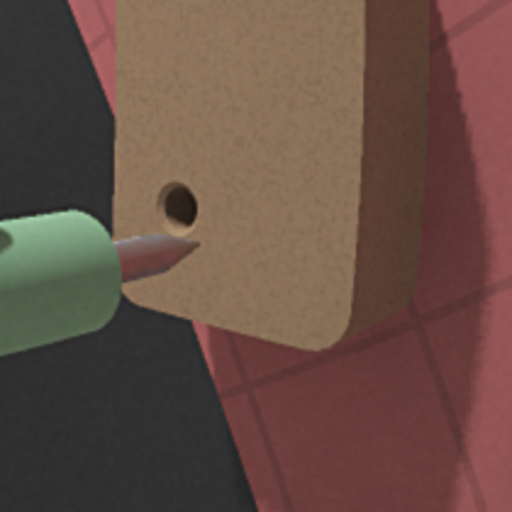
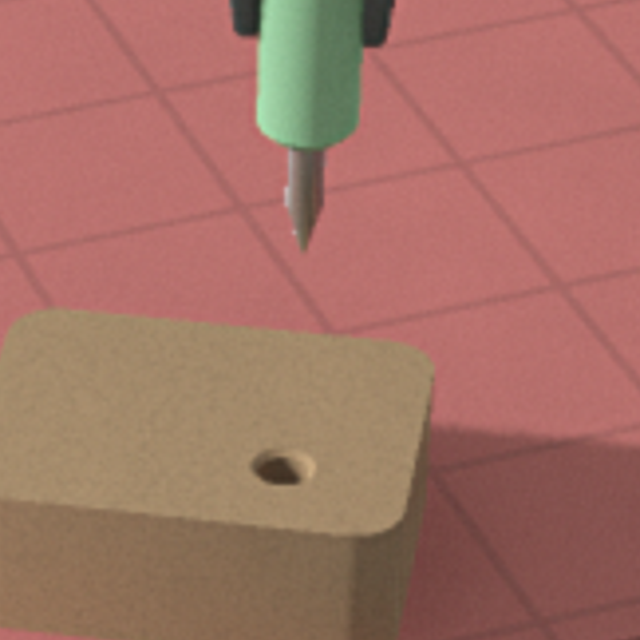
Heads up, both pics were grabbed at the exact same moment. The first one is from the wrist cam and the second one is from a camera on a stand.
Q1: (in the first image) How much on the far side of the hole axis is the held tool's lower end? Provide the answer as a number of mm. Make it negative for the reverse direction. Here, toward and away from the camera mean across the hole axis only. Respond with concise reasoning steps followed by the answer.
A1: The first image: leading end at (197, 244), hole at (176, 209)
The second image: leading end at (303, 250), hole at (283, 466)
Let g be the gap along the axis, d the offset away from the first image's camera, and s the offset downward in the first image
s ≈ 5.2 mm
In the first image it looks -1.7 mm out along the axis: 0.65 g + 0.76 d - 0.02 s = -1.7
In the second image it looks 27.8 mm out along the axis: 0.81 g - 0.58 d + 0.11 s = 27.8
Solving: g = 19.9 mm, d = -19.1 mm
Final answer: -19.1

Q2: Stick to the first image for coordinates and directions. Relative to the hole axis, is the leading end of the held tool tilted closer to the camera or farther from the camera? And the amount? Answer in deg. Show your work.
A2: Leading end at (197, 244)
20 mm back along its center line: (75, 272)
If it were straight, that would be at (76, 272)
The difference has a component of 1.4 px farther from the camera
At about 6.5 px/mm, that's 1.4 / 6.5 = 0.2 mm
Its rear end leans asin(0.2 / 20) = 1° that way, so its leading end points closer to the camera
Final answer: Closer, 1°
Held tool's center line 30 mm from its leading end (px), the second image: (311, 48)
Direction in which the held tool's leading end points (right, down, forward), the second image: [0.05, 0.77, 0.64]
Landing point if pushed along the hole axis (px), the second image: (298, 378)
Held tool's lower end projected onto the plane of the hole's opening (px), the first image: (287, 220)
